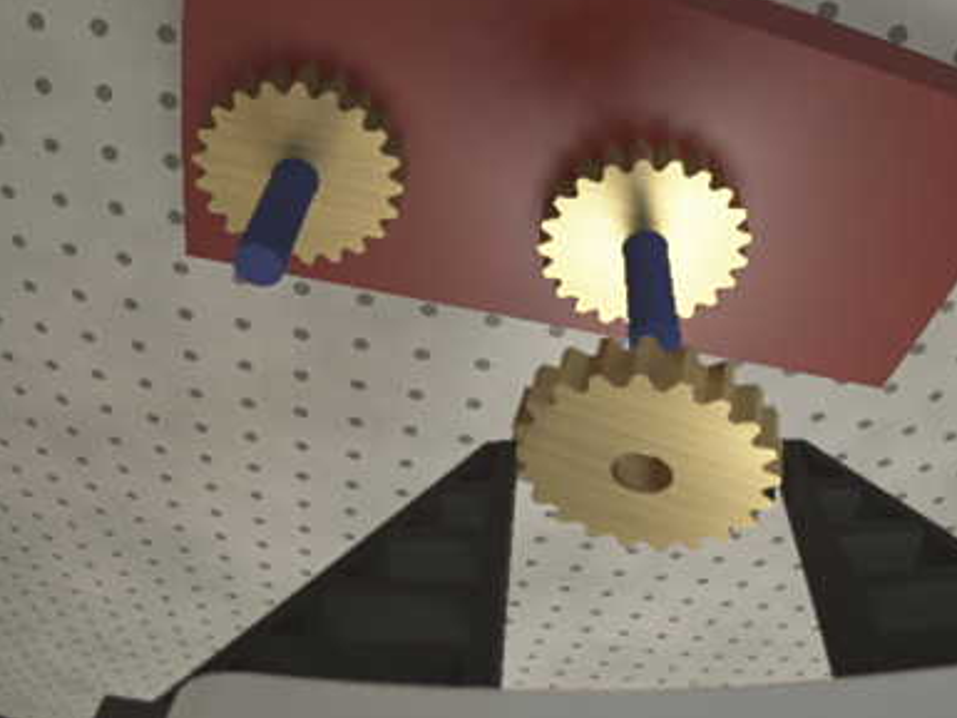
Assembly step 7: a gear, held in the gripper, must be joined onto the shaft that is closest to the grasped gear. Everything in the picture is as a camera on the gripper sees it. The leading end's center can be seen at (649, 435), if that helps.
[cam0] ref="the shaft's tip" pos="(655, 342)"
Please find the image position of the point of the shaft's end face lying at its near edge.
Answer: (653, 323)
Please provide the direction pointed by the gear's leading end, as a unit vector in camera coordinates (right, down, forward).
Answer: [0.21, -0.66, 0.72]
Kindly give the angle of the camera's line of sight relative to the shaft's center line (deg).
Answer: 45.0
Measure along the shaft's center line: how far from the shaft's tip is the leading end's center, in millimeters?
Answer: 21 mm
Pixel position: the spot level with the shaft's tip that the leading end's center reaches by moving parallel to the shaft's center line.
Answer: (641, 342)
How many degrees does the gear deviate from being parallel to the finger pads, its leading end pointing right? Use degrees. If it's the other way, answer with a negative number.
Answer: 11.9
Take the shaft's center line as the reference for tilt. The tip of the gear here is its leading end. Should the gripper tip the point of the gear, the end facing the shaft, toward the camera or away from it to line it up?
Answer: Toward the camera
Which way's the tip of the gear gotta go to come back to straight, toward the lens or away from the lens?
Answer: Toward
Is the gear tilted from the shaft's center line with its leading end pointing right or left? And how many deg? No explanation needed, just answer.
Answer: 11.6 degrees right
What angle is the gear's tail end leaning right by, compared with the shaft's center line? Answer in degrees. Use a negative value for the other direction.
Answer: -11.6
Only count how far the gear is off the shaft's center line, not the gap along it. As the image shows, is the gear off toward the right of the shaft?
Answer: No
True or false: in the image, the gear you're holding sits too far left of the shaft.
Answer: True
